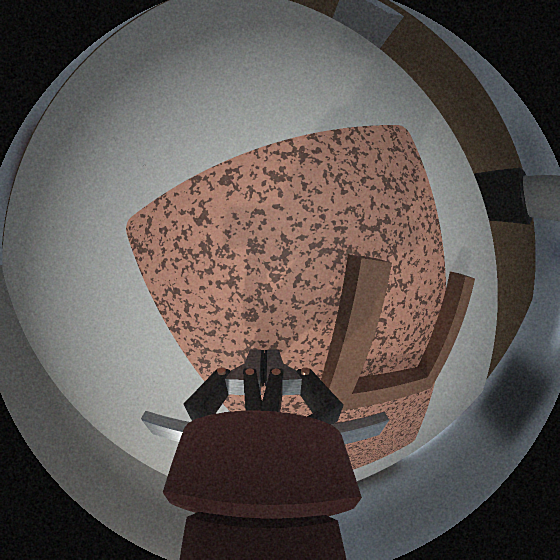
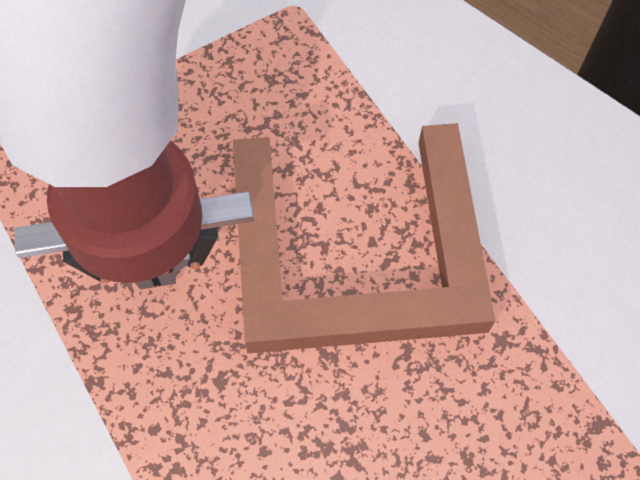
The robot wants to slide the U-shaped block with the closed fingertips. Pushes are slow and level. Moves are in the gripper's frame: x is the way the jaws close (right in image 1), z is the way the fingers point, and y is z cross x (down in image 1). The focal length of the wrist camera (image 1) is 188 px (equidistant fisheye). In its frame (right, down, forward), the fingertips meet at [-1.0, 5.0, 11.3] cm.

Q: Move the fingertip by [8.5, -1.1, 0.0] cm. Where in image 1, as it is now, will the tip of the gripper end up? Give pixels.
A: [386, 334]

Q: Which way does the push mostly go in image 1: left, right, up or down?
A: right

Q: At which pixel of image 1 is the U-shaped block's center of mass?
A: [401, 355]

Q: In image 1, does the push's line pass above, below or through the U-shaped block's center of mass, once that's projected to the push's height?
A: Above it

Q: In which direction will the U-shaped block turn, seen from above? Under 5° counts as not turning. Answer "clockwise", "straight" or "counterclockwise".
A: clockwise
